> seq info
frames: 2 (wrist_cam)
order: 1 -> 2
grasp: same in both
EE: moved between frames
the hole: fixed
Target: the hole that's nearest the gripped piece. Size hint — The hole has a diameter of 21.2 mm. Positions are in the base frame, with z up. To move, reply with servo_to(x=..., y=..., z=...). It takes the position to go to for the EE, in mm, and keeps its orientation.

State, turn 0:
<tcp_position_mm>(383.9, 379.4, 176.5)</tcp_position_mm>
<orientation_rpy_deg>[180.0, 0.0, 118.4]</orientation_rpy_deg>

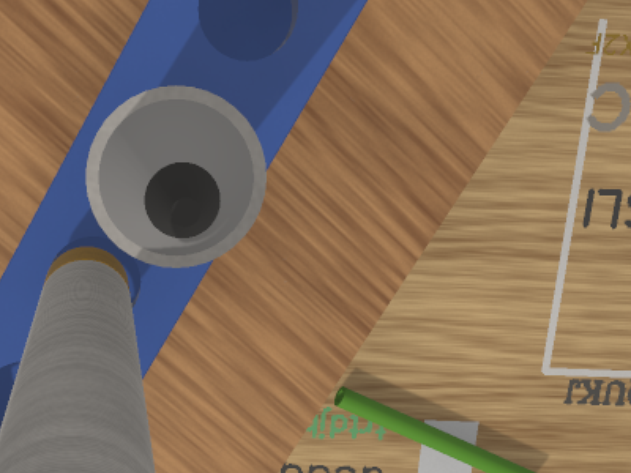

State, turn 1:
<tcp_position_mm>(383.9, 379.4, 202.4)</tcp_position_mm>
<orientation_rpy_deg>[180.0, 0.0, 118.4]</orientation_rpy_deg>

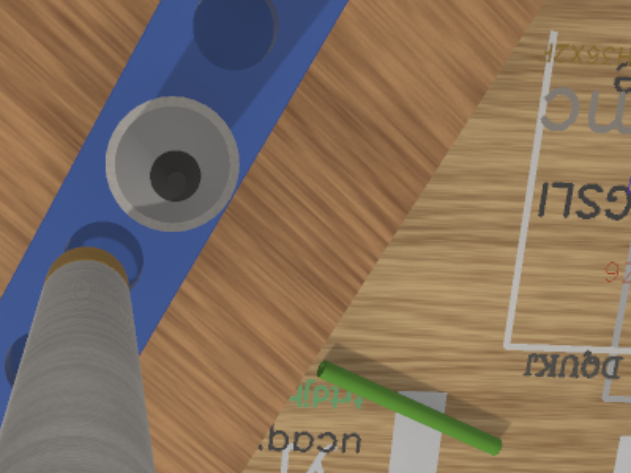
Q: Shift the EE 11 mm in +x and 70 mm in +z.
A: servo_to(x=394.9, y=379.4, z=272.4)
